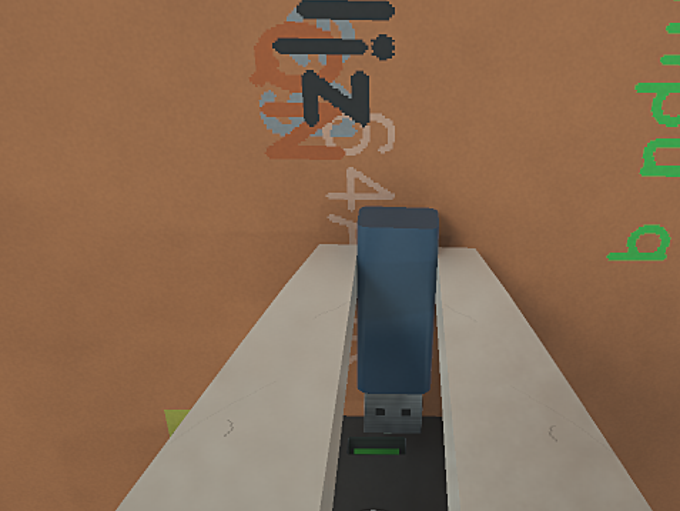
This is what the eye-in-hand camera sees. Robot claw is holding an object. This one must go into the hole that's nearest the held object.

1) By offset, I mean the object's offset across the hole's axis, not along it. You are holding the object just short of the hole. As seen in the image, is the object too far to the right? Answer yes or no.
Yes

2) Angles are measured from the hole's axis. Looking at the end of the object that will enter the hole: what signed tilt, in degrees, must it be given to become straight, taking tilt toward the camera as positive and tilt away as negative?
-3°

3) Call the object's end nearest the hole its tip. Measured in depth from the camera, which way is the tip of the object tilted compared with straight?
Toward the camera
